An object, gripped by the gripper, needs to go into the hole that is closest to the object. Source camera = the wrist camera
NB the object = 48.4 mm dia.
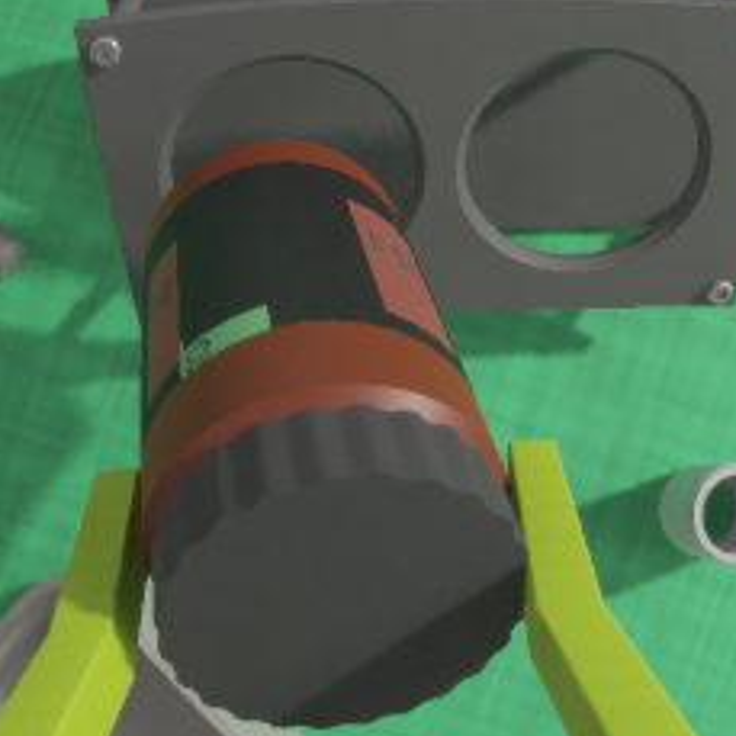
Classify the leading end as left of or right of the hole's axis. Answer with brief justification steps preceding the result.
Leading end at (272, 254), hole at (291, 176)
Gap along the axis ≈ 20.5 mm
Pushed straight in, it lands at (276, 198)
Its miss has a component of 13.3 px left
Scale that way ≈ 4.93 px/mm
Offset = 13.3 / 4.93 = 2.7 mm
Answer: left
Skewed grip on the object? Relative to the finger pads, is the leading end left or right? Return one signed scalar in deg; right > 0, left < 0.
-9
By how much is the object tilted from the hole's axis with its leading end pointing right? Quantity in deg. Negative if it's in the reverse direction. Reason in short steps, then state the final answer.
Leading end at (272, 254)
50 mm back along its center line: (304, 414)
If it were straight, that would be at (260, 442)
The difference has a component of 42.3 px right
At about 6.68 px/mm, that's 42.3 / 6.68 = 6.3 mm
Its tail end leans asin(6.3 / 50) = 7° that way, so its leading end points left
Answer: -7
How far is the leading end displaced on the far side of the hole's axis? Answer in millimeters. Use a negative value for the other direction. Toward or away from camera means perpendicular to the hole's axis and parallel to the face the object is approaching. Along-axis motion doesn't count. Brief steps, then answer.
Leading end at (272, 254), hole at (291, 176)
Gap along the axis ≈ 20.5 mm
Pushed straight in, it lands at (276, 198)
Its miss has a component of 22.9 px farther from the camera
Scale that way ≈ 4.18 px/mm
Offset = 22.9 / 4.18 = 5.5 mm
Answer: 5.5
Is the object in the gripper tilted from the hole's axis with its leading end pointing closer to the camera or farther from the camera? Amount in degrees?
farther, 6 degrees
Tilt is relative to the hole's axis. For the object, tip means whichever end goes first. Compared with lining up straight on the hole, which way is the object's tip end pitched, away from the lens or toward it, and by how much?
Away from the lens, 6°
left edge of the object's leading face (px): (154, 257)
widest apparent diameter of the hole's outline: 247 px
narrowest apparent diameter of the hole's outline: 210 px
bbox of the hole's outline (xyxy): [168, 64, 415, 275]
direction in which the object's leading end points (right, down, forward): [-0.20, -0.69, 0.69]
